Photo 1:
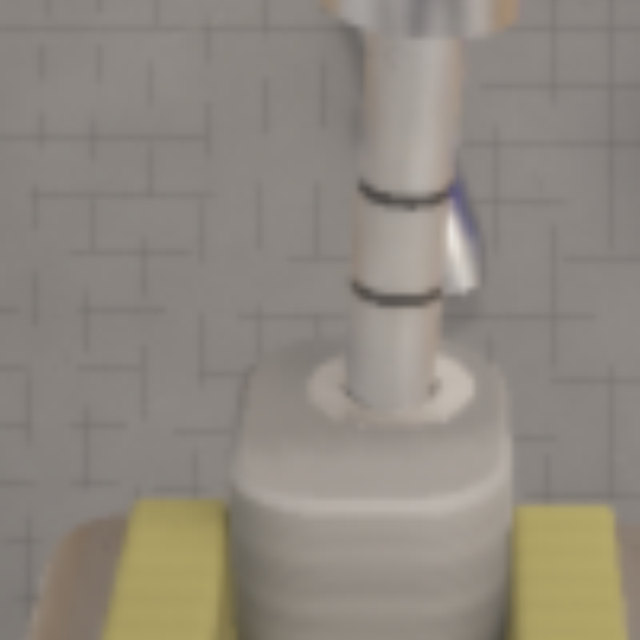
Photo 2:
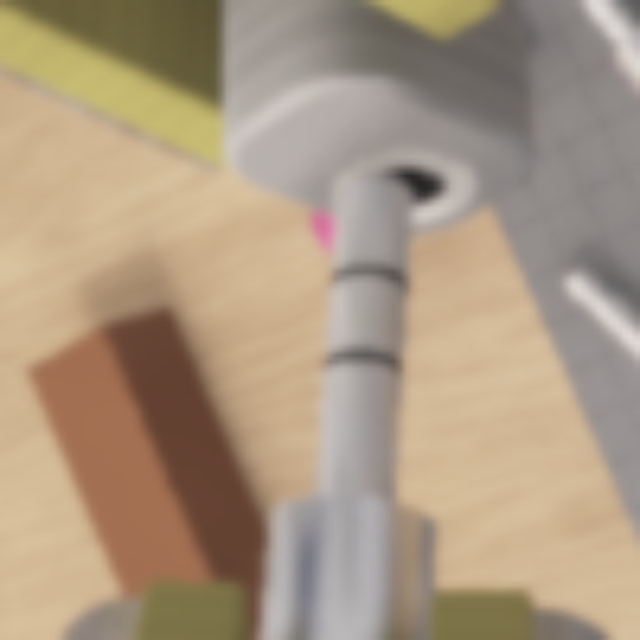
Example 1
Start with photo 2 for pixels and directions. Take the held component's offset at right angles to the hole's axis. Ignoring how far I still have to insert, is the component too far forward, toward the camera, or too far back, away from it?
It's too far forward.

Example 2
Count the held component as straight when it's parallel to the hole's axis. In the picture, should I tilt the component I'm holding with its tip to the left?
Yes

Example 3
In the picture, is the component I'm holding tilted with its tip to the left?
No

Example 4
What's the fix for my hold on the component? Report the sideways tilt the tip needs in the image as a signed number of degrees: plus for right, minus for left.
-6°

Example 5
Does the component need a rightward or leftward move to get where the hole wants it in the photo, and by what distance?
Rightward, 2.5 mm

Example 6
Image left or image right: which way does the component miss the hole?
Image left

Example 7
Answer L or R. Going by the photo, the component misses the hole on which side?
L
